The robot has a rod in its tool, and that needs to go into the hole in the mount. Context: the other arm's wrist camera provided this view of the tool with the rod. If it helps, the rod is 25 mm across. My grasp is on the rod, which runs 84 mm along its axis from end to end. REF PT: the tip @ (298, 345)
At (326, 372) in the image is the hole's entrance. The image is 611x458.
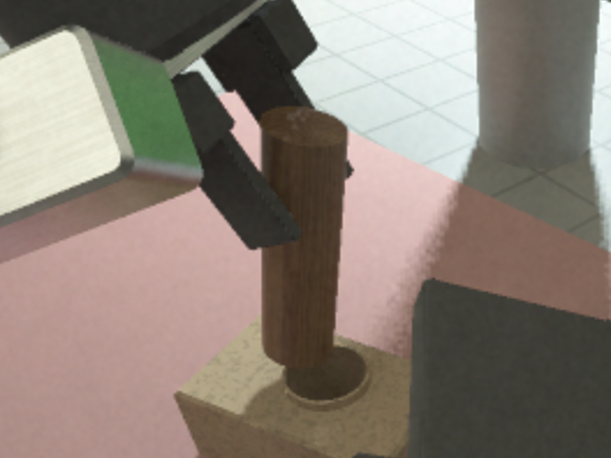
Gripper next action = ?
Swing the rod's back end 12° to the left, pivoting on its tip. Shift the rod 7.4 mm to the right and 9.8 mm nearer to the camera. Then guide it straight in.
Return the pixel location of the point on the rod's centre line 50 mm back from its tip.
(301, 226)
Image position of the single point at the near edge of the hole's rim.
(333, 399)
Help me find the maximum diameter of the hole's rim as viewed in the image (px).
82 px
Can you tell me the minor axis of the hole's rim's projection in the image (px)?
54 px
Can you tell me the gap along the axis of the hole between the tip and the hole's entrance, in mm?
6.5 mm
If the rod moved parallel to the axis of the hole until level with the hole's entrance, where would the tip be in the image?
(301, 358)
